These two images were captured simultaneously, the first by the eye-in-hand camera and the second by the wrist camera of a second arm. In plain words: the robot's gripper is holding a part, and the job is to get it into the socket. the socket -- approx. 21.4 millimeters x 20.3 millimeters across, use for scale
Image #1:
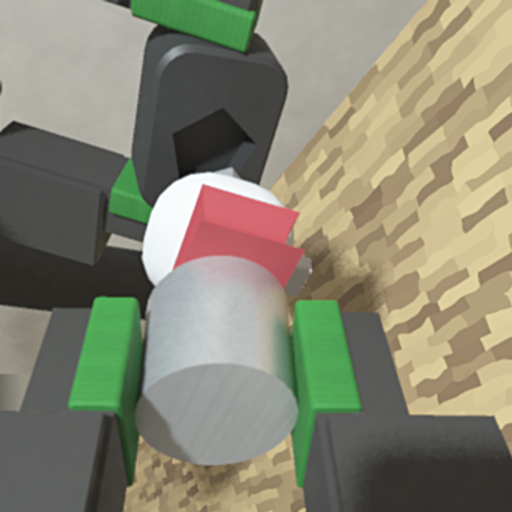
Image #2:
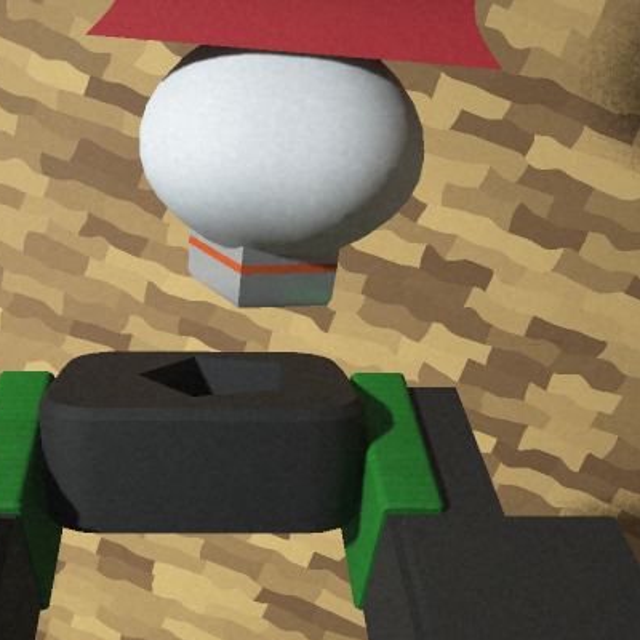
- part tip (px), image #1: (218, 202)
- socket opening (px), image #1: (212, 152)
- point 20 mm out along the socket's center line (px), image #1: (231, 199)
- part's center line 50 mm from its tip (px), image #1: (216, 361)
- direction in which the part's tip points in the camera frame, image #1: [-0.01, -0.79, 0.62]
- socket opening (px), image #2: (219, 374)
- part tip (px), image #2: (265, 283)
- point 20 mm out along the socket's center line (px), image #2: (221, 220)
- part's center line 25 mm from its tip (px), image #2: (288, 66)
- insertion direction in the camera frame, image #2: [-0.01, 0.92, 0.39]
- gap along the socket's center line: 12.3 mm
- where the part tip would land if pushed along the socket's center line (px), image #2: (262, 374)
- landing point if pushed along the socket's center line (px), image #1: (207, 174)

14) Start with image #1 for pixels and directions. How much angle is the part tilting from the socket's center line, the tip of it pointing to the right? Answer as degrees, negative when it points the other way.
12.3

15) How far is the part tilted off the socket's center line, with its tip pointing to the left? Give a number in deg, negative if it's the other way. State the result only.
-12.3

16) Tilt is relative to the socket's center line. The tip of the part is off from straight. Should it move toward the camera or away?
toward

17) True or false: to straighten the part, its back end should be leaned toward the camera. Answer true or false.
false

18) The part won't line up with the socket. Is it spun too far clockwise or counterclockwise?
It's spun 4.7° too far clockwise.

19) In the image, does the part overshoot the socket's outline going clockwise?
Yes.

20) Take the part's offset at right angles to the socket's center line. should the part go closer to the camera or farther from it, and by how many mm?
closer to the camera, 5.0 mm

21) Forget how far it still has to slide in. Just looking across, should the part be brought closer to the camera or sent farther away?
closer
